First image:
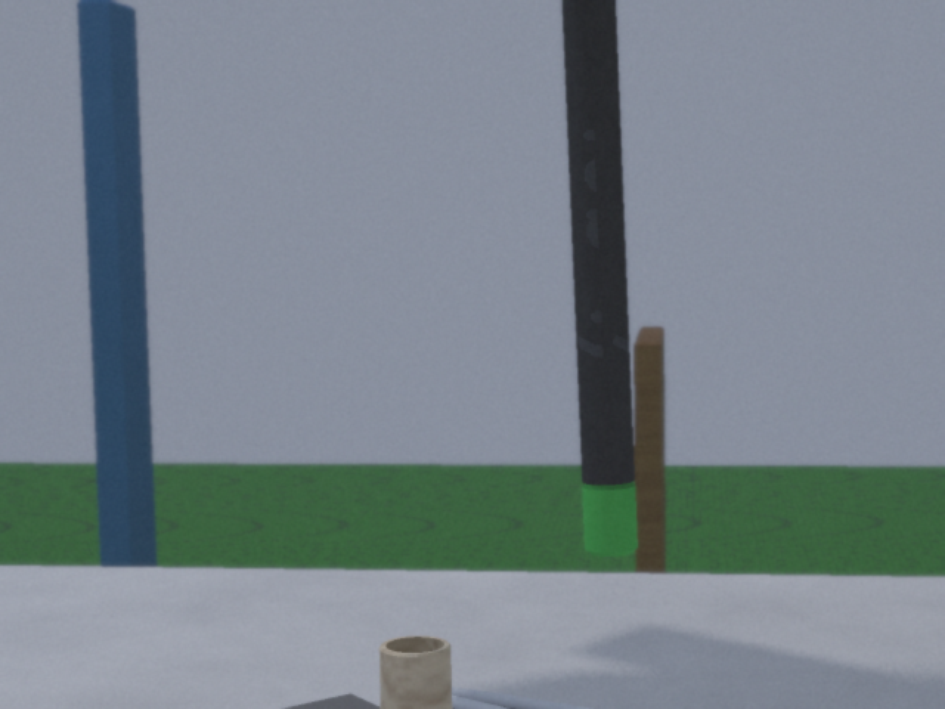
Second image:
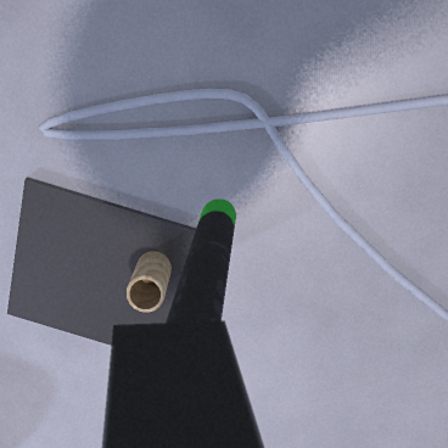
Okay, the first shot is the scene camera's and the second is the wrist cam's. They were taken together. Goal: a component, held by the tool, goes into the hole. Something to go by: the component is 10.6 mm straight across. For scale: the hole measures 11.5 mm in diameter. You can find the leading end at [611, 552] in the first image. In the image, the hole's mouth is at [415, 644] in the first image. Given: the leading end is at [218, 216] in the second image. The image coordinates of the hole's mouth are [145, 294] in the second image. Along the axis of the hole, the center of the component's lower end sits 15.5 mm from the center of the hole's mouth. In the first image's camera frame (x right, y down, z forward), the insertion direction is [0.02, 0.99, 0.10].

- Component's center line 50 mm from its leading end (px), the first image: [601, 302]
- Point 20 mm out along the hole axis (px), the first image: [412, 543]
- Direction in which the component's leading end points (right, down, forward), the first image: [0.05, 1.00, 0.08]
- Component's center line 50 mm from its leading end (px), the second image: [204, 274]
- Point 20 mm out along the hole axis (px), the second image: [137, 317]
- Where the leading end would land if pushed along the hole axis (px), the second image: [219, 203]
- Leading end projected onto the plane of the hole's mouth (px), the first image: [612, 628]
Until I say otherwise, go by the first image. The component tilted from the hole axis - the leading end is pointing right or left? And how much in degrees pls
Right, 2°
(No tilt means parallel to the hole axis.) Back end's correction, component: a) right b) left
a
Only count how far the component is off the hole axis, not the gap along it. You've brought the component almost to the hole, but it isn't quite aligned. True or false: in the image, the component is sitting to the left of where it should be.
False
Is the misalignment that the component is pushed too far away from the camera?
Yes
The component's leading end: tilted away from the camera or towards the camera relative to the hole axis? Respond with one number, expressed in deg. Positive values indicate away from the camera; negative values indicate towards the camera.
-1
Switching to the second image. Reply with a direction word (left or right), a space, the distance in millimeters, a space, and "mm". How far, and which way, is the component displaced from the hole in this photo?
right 17 mm
